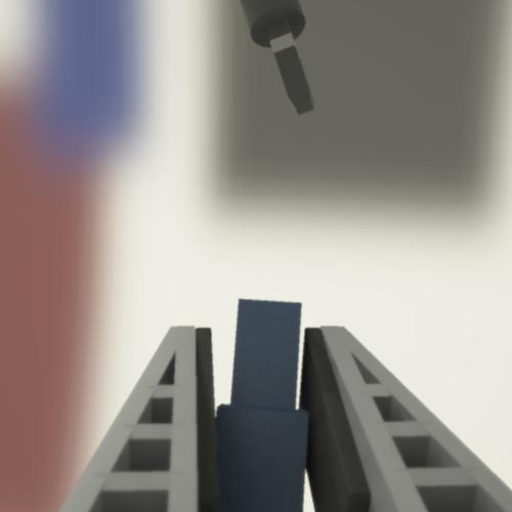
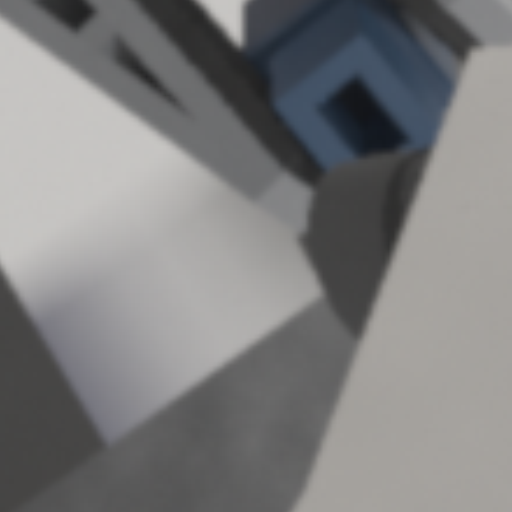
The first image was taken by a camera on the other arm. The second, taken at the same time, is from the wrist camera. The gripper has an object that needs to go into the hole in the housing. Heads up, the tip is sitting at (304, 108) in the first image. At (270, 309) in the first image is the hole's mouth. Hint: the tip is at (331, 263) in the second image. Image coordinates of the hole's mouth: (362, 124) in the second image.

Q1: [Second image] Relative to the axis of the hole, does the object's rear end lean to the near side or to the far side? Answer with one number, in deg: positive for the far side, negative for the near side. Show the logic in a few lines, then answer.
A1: Tip at (331, 263)
10 mm back along its center line: (373, 262)
If it were straight, that would be at (338, 318)
The difference has a component of 45.8 px to the near side
At about 16.67 px/mm, that's 45.8 / 16.67 = 2.7 mm
Its rear end leans asin(2.7 / 10) = 16° that way, so its tip points to the far side
=> -16
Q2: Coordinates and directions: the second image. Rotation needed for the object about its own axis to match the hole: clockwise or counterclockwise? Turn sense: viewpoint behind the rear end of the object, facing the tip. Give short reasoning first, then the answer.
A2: Across its tip, its midline runs from (316, 233) to (347, 293)
Matched to the hole, that would run from (310, 237) to (353, 289)
So it's rolled about 11° clockwise
=> Counterclockwise
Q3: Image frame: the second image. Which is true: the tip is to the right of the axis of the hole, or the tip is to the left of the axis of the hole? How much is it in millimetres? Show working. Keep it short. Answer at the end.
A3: Tip at (331, 263), hole at (362, 124)
Gap along the axis ≈ 29.1 mm
Pushed straight in, it lands at (317, 134)
Its miss has a component of 46.0 px left
Scale that way ≈ 13.9 px/mm
Offset = 46.0 / 13.9 = 3.3 mm
=> Left, 3.3 mm
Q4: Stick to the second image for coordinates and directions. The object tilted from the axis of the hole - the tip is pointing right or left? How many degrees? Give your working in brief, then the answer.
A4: Tip at (331, 263)
10 mm back along its center line: (373, 262)
If it were straight, that would be at (338, 318)
The difference has a component of 43.1 px right
At about 17.13 px/mm, that's 43.1 / 17.13 = 2.5 mm
Its rear end leans asin(2.5 / 10) = 14° that way, so its tip points left
=> Left, 14 deg
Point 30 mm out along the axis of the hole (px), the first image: (284, 106)
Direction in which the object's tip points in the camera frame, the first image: [0.29, 0.95, -0.15]
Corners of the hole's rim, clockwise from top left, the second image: (314, 108), (357, 75), (410, 141), (368, 174)
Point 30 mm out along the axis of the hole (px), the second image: (385, 257)
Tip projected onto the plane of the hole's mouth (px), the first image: (292, 308)
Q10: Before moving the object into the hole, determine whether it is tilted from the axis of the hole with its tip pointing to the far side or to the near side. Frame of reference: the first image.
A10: Far side
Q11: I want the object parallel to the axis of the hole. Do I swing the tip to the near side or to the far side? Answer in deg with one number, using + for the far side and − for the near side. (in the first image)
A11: -7
